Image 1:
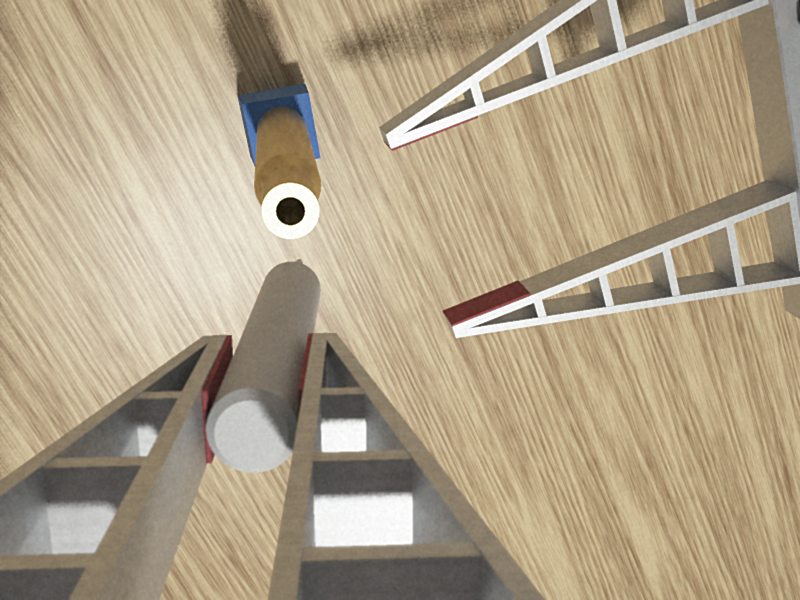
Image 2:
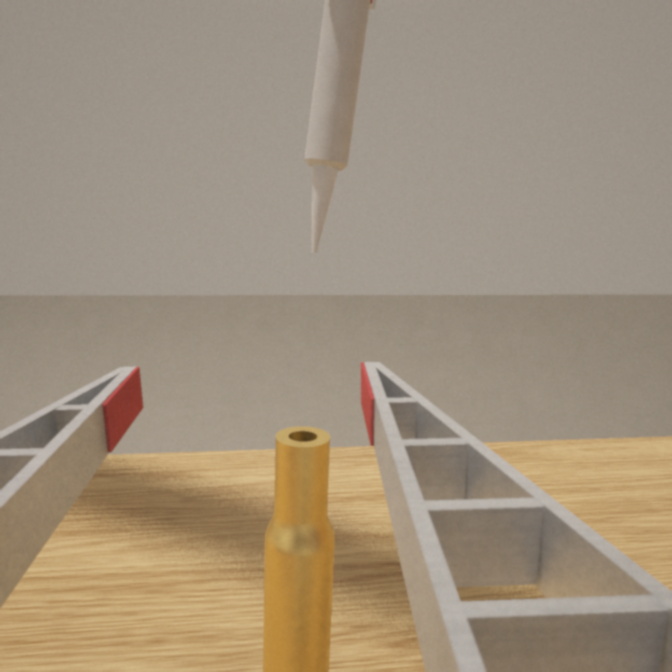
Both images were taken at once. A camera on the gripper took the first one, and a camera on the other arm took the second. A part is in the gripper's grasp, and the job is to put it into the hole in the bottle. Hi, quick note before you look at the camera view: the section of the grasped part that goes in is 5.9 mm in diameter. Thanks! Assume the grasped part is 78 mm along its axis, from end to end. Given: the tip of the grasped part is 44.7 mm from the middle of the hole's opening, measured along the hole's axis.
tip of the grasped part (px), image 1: (299, 261)
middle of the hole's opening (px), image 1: (290, 211)
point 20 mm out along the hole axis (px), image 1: (292, 234)
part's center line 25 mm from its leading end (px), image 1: (289, 297)
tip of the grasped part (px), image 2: (314, 252)
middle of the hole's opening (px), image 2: (302, 436)
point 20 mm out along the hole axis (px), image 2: (305, 356)
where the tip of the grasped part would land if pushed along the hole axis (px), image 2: (308, 438)
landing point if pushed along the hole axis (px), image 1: (292, 204)

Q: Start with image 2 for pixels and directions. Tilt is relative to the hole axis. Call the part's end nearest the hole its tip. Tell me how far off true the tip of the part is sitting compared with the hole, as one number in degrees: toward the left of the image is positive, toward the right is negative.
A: 6°

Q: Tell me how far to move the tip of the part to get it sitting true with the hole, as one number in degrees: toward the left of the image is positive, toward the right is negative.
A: -6°

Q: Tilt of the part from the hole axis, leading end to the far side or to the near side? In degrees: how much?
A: 4° to the near side

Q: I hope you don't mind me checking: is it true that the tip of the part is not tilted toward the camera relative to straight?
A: No

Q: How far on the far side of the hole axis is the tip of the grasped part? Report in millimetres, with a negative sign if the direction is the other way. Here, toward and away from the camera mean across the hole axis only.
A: -1

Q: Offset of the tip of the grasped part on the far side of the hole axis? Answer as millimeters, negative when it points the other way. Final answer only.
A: -1
